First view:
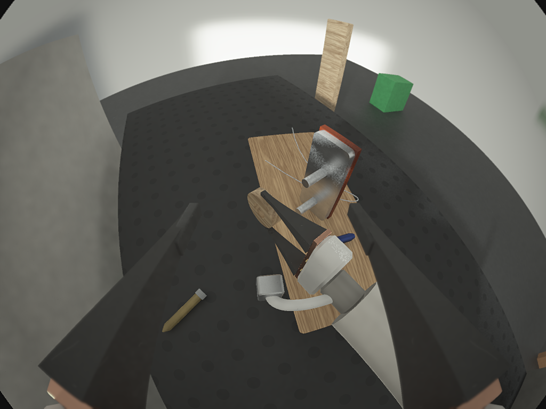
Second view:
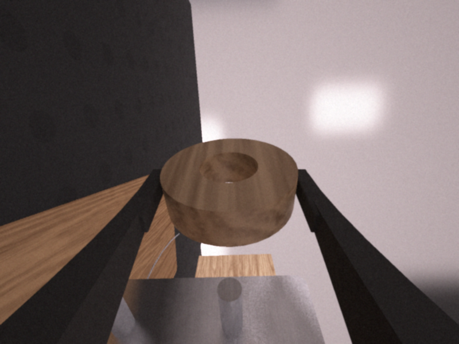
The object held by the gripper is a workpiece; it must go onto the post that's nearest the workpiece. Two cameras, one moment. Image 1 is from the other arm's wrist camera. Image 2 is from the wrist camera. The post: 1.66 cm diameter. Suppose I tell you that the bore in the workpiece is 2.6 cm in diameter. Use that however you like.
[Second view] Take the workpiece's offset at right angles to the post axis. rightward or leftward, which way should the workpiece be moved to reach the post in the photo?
leftward

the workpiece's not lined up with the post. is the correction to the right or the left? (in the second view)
to the left
